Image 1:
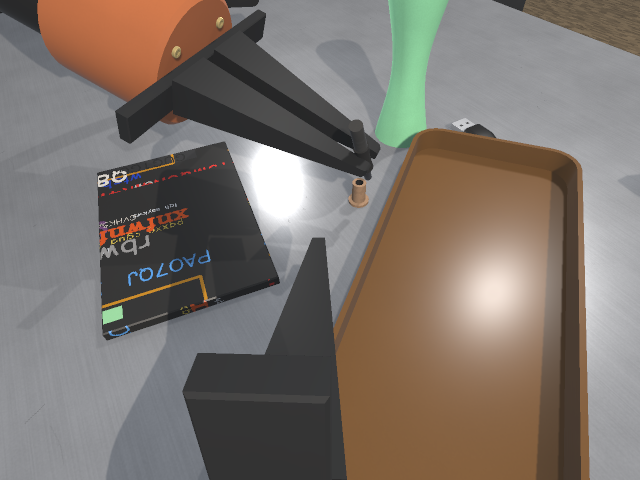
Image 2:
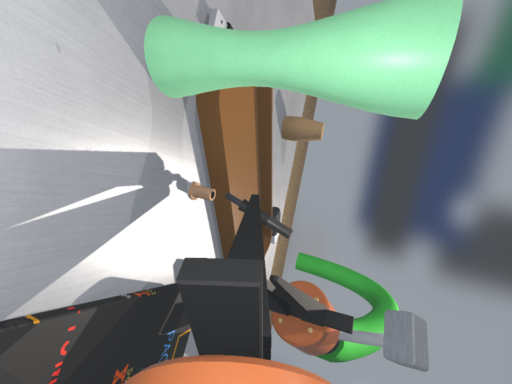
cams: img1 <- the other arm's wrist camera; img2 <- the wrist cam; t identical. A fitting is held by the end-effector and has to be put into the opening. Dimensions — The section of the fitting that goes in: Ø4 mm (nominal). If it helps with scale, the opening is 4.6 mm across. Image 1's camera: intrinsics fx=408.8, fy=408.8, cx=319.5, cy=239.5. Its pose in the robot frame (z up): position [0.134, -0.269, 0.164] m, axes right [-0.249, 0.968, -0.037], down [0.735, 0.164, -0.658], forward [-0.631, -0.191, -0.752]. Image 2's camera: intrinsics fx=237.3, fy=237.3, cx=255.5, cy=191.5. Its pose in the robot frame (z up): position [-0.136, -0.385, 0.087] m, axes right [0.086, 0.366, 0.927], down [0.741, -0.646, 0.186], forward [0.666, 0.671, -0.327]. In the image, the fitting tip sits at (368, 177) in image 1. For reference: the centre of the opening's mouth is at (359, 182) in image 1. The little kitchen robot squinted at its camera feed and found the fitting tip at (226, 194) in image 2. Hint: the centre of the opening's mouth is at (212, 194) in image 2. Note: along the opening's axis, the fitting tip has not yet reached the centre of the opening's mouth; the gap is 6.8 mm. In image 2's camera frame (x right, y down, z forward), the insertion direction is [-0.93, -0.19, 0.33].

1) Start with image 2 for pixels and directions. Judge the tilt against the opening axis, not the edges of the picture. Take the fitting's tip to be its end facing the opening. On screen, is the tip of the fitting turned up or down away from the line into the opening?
up

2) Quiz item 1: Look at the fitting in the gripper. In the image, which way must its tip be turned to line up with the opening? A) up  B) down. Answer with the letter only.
B

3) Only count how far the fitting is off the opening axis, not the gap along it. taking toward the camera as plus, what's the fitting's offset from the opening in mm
-5.3 mm

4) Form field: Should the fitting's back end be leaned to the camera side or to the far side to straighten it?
The back end should be leaned 14° to the camera side.

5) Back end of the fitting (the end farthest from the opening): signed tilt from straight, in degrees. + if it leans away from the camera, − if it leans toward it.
14°

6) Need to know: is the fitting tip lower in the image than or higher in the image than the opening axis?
Higher

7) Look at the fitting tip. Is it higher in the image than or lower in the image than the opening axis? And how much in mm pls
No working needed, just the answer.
Higher, 1.9 mm
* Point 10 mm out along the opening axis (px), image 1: (360, 168)
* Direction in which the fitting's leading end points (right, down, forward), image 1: [0.22, 0.33, 0.92]
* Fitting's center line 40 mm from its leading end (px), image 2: (280, 228)
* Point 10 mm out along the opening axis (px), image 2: (226, 198)
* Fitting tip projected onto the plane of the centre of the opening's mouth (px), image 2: (217, 192)
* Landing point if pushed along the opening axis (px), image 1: (367, 186)

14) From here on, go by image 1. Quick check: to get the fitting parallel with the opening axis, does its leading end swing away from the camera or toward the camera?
Toward

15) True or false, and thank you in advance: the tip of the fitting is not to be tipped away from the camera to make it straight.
True
